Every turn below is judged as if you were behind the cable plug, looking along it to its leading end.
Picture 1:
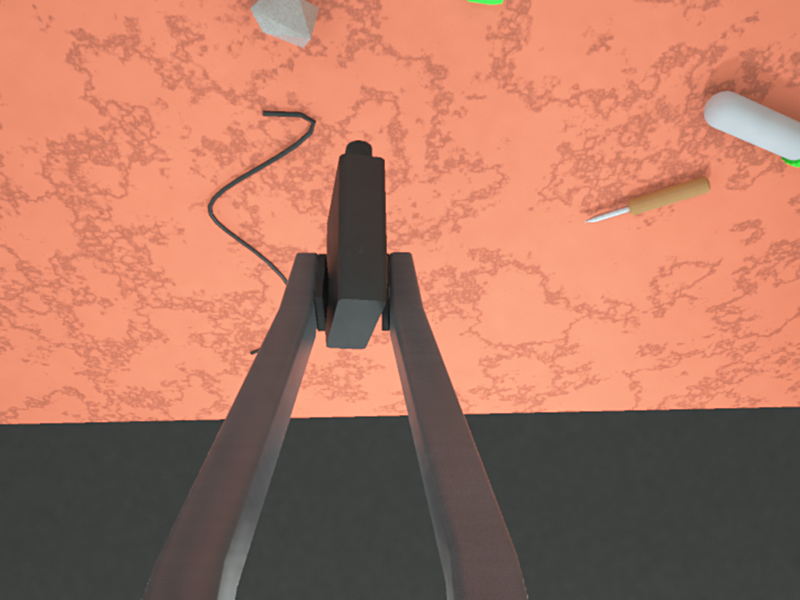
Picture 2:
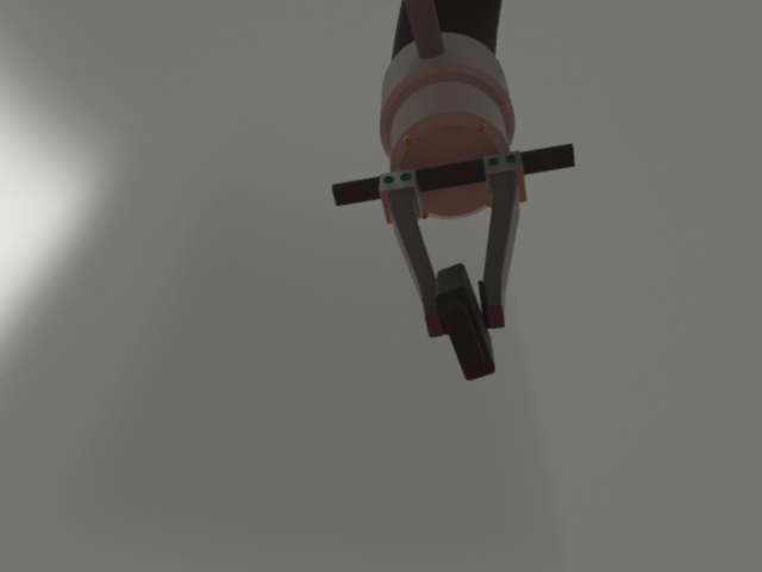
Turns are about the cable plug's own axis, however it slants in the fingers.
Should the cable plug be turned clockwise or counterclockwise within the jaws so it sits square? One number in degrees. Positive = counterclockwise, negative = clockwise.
11
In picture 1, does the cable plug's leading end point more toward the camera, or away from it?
away
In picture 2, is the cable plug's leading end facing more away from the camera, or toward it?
toward
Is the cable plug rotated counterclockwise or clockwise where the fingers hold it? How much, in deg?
clockwise, 11 degrees
